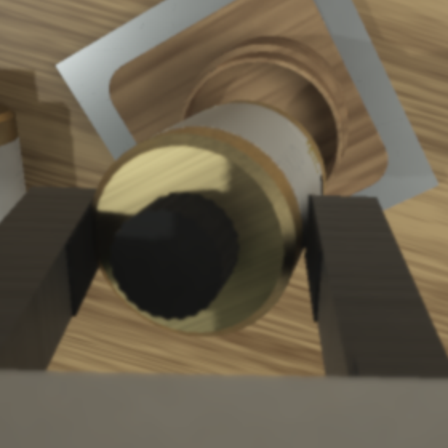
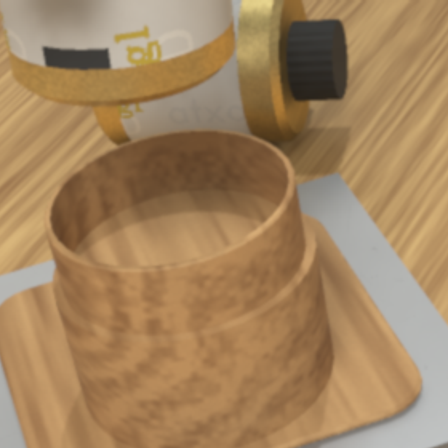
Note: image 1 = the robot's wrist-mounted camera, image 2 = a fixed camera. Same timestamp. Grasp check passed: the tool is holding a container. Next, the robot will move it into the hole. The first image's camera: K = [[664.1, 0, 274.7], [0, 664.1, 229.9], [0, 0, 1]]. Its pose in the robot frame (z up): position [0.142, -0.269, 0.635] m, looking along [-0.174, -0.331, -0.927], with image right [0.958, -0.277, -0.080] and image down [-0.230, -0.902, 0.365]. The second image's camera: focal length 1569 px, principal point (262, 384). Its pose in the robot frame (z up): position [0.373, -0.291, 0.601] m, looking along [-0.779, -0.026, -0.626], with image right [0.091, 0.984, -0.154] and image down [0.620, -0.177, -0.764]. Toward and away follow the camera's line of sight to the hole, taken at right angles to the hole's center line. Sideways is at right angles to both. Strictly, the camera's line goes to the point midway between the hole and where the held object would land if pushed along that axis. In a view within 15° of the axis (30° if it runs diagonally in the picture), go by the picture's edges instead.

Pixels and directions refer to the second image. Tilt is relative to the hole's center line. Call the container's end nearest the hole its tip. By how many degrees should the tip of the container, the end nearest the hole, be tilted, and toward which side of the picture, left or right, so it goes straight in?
5° to the right

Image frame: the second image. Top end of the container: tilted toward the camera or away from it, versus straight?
Away
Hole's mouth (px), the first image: (259, 142)
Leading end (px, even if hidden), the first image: (248, 178)
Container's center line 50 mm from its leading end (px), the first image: (189, 241)
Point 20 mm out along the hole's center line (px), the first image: (251, 160)
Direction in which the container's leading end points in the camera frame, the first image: [0.19, -0.31, 0.93]
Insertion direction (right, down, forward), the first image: [0.08, -0.37, 0.93]
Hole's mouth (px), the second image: (168, 194)
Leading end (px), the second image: (125, 64)
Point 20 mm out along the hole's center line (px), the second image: (148, 105)
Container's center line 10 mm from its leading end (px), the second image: (117, 12)
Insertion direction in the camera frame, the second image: [0.15, 0.76, 0.63]
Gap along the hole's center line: 29 mm
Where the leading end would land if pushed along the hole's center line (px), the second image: (155, 195)
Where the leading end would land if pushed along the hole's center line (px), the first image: (259, 150)
